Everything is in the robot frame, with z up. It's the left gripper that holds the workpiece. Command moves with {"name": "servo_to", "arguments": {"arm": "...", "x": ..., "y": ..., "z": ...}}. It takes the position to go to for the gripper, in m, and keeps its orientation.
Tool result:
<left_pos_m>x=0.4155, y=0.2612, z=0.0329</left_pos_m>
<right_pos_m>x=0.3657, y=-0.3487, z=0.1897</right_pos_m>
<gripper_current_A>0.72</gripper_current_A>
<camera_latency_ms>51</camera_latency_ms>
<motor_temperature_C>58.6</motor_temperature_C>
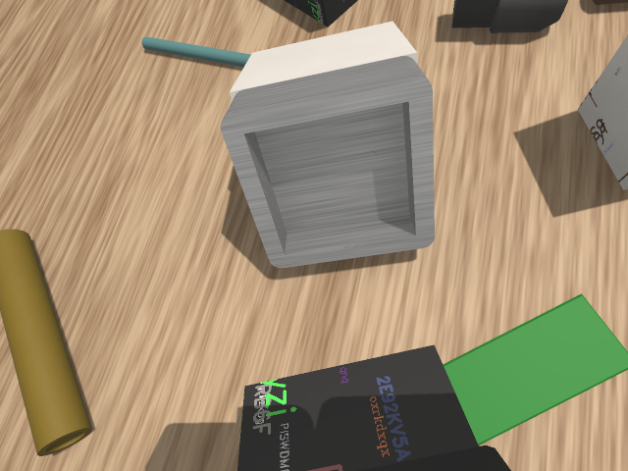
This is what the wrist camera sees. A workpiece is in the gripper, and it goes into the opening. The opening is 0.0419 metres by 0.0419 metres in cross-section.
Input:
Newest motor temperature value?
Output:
58.6 C
